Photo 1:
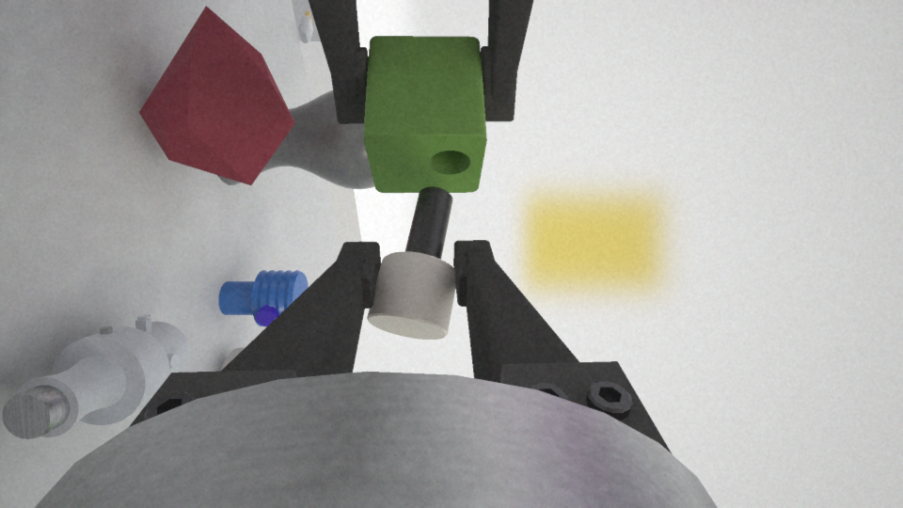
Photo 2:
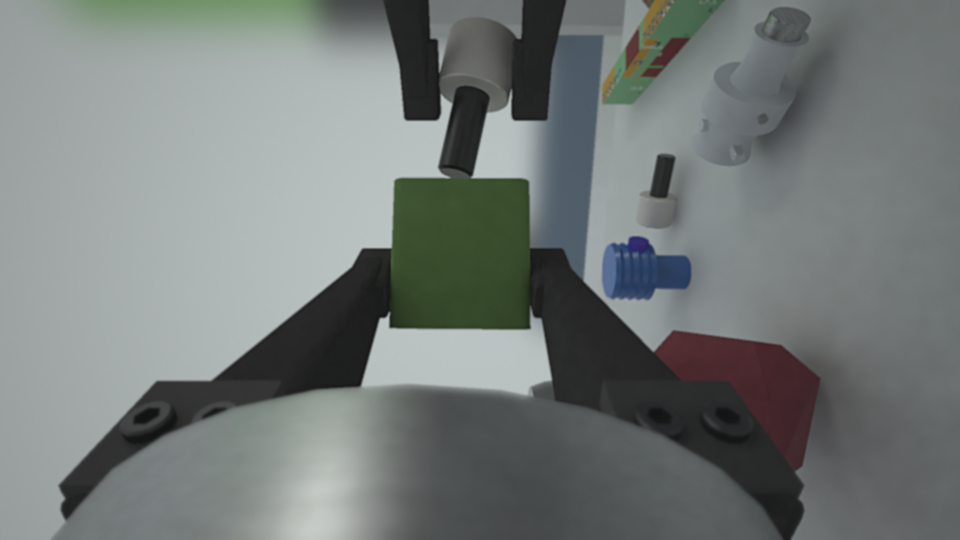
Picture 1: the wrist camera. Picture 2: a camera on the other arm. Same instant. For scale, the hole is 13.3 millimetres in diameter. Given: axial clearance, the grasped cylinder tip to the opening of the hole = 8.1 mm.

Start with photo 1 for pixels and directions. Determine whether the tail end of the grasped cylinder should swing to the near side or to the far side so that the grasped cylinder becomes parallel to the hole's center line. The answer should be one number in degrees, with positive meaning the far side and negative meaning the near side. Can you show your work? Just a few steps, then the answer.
Tip at [436, 194]
30 mm back along its center line: [417, 279]
If it were straight, that would be at [438, 281]
The difference has a component of 1.1 px to the near side
At about 1.11 px/mm, that's 1.1 / 1.11 = 1.0 mm
Its tail end leans asin(1.0 / 30) = 2° that way, so its tip points to the far side
Answer: 2
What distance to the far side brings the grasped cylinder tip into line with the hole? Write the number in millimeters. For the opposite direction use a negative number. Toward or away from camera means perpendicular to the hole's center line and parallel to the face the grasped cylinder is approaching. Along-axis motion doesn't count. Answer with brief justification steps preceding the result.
Photo 1: tip at [436, 194], hole at [449, 163]
Photo 2: tip at [454, 174], hole at [438, 193]
Let g be the gap along the axis, d the offset away from photo 1's camera, and s the offset to the right in photo 1
s ≈ -4.6 mm
In photo 1 it looks 10.0 mm out along the axis: 0.82 g + 0.57 d + 0.01 s = 10.0
In photo 2 it looks 6.0 mm out along the axis: 0.95 g - 0.3 d - 0.02 s = 6.0
Solving: g = 8.1 mm, d = 6.0 mm
Answer: -6.0
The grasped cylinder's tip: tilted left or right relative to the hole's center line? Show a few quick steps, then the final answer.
Tip at [436, 194]
30 mm back along its center line: [417, 279]
If it were straight, that would be at [438, 281]
The difference has a component of 20.0 px left
At about 3.35 px/mm, that's 20.0 / 3.35 = 6.0 mm
Its tail end leans asin(6.0 / 30) = 12° that way, so its tip points right
Answer: Right
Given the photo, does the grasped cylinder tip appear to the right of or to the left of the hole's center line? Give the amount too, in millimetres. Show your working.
Tip at [436, 194], hole at [449, 163]
Gap along the axis ≈ 8.1 mm
Pushed straight in, it lands at [436, 173]
Its miss has a component of 14.1 px left
Scale that way ≈ 3.05 px/mm
Offset = 14.1 / 3.05 = 4.6 mm
Answer: Left, 4.6 mm
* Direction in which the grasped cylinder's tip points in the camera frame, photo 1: [0.17, -0.90, 0.41]
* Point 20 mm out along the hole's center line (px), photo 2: [439, 129]
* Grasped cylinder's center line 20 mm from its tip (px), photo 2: [468, 114]
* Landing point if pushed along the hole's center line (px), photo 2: [454, 199]
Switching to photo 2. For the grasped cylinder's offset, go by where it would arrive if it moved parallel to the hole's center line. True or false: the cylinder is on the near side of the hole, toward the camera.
False
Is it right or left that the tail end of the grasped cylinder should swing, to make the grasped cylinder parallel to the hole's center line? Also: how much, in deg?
Left, 11 degrees
